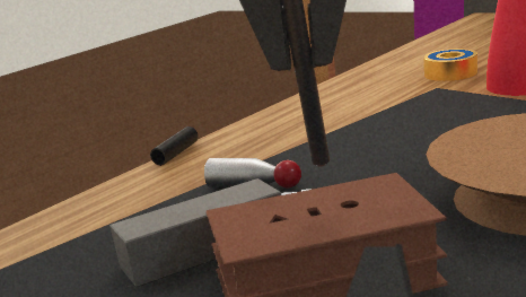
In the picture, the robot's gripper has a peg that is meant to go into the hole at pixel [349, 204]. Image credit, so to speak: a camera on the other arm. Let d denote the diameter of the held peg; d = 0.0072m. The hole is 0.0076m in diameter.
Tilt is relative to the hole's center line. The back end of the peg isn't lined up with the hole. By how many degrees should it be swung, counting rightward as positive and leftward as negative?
+3.9°
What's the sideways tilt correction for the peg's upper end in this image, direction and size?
Right, 3.9°
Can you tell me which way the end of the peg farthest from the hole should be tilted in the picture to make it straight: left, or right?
Right
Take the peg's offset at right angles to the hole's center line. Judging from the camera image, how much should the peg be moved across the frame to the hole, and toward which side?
9.8 mm toward the right
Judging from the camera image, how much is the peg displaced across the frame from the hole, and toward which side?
9.8 mm toward the left
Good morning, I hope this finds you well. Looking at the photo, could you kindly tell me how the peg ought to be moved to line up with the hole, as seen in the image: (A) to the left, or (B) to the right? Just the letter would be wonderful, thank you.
B
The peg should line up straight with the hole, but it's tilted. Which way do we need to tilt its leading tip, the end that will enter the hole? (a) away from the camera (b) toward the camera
b
